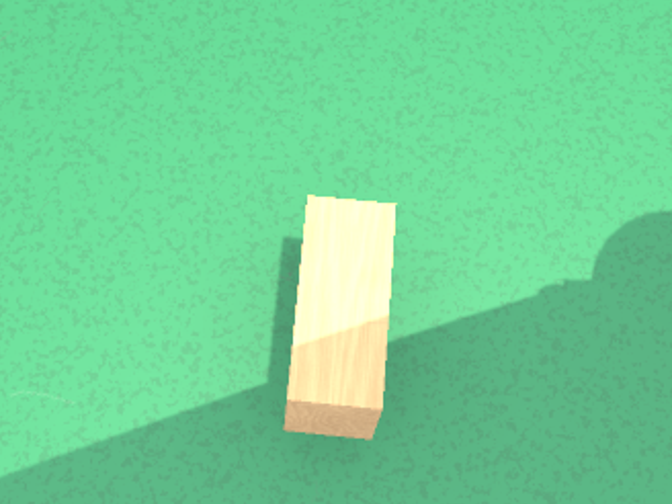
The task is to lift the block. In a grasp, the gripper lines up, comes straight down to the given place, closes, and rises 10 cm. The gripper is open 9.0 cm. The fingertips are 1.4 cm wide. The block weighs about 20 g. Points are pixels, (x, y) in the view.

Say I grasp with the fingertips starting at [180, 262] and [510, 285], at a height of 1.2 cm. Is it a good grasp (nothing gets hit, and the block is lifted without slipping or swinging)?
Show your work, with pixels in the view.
Way in: clear.
The fingers overlap it by 1.2 cm from their tips.
Width at the pads: 2.3 cm
Once gripped, the pads press on it head-on.
Weight: about 20 g
Center of mass: [339, 317], 1.3 cm horizontally from the middle of where it's gripped
The pads can hold that.
Answer: Yes
